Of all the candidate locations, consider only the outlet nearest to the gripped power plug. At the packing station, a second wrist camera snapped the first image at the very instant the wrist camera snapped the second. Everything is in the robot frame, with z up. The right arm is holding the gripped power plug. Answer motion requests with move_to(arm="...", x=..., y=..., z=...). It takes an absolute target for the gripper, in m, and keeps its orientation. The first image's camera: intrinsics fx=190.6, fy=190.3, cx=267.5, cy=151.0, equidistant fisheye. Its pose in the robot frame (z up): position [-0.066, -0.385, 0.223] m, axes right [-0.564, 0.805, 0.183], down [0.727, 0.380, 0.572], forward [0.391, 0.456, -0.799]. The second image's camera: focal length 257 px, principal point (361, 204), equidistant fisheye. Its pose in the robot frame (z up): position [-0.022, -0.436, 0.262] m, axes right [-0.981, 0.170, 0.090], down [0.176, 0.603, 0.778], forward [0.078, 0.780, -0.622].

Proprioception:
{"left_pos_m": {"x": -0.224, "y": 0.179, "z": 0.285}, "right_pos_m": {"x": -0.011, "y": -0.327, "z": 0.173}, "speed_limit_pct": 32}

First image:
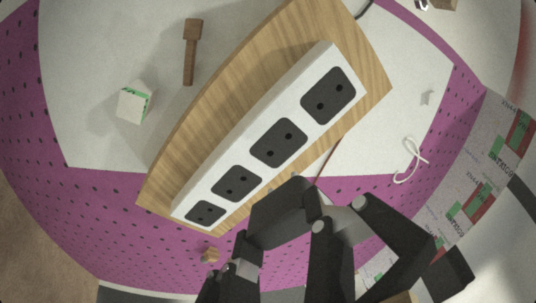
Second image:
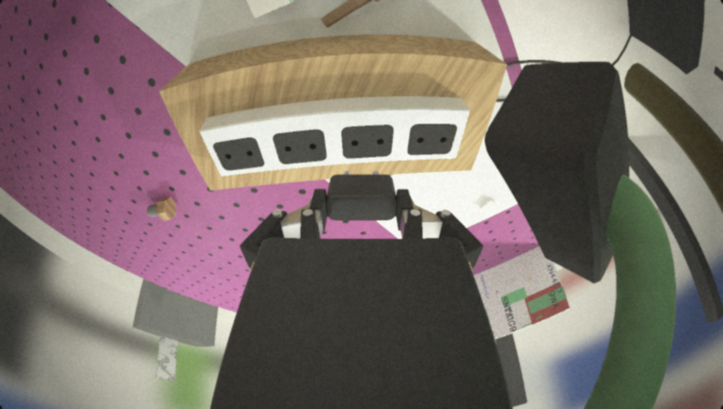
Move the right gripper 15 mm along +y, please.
move_to(arm="right", x=-0.011, y=-0.312, z=0.173)
